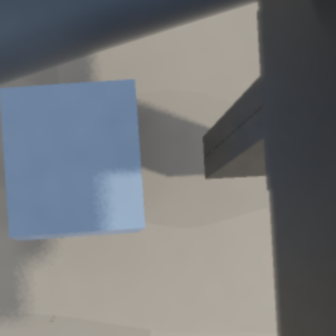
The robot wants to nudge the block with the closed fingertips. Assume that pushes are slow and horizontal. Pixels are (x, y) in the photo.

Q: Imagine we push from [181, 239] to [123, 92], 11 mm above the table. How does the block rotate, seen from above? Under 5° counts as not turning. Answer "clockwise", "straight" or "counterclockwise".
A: counterclockwise
